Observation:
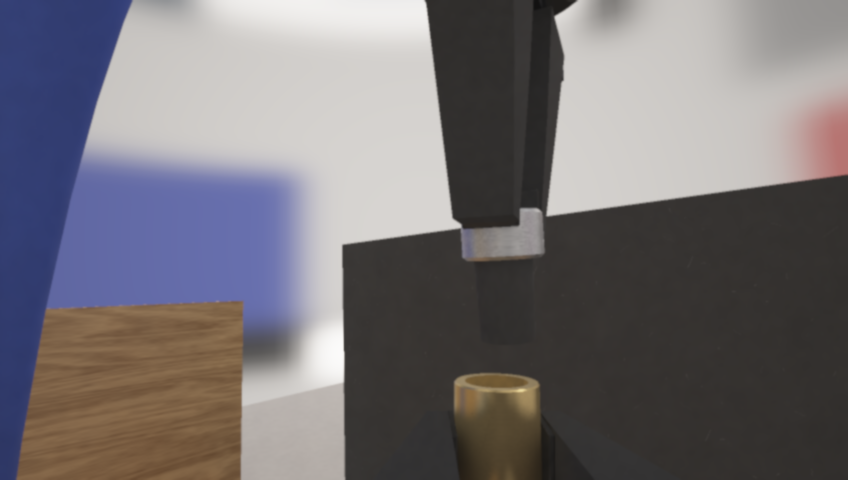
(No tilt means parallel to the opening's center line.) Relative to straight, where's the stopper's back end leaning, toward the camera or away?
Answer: It's leaning toward the camera.
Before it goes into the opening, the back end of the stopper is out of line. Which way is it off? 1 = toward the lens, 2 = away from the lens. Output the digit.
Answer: 1
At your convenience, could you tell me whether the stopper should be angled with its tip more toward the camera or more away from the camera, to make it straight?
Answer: Toward
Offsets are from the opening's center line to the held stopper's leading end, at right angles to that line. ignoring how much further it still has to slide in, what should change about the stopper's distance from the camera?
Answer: make it closer
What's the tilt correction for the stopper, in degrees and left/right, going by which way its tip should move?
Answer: 2° left
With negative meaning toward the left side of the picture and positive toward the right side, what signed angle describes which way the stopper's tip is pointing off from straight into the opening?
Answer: +2°
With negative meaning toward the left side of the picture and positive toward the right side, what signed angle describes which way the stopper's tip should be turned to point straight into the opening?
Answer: -2°
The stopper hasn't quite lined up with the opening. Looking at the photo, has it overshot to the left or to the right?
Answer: It has overshot to the right.
